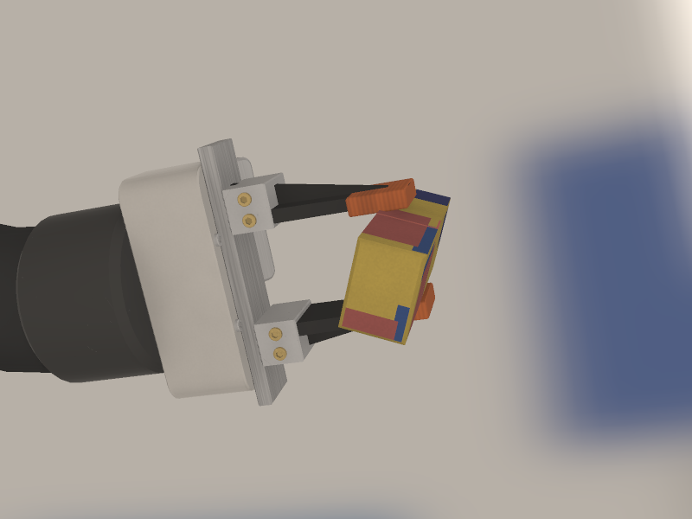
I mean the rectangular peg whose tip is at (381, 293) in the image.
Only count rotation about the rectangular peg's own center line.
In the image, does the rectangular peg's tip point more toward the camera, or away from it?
Toward
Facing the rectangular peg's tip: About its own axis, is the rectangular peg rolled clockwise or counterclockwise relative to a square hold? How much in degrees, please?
Clockwise, 24°
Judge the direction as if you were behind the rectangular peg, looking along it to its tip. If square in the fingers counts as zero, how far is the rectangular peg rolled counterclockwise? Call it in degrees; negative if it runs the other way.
24
